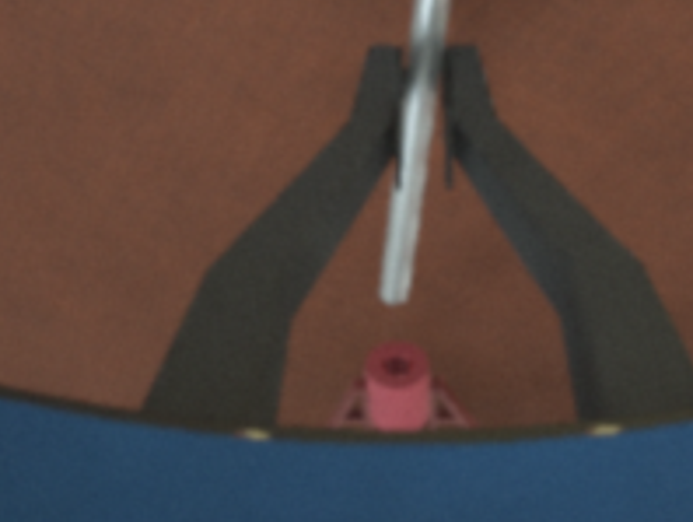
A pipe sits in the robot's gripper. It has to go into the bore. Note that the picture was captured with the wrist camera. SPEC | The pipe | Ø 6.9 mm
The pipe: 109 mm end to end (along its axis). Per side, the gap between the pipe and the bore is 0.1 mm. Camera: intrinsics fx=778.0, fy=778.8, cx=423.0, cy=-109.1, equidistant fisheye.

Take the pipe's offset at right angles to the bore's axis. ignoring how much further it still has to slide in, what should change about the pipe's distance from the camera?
make it closer
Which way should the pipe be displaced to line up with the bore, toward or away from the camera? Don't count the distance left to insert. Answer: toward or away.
toward
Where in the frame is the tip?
(393, 293)
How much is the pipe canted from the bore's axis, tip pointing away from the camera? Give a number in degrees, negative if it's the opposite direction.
1
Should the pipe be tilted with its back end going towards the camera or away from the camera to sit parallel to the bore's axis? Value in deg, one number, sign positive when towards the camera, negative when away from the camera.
-1
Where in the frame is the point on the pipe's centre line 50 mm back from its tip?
(414, 141)
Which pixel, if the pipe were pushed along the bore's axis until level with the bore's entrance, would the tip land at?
(396, 354)
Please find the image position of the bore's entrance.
(397, 364)
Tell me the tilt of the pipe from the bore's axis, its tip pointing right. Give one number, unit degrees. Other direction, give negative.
-7
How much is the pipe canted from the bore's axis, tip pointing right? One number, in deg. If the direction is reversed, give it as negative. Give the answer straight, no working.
-7
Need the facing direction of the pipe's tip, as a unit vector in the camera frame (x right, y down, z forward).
[-0.11, 0.94, 0.32]
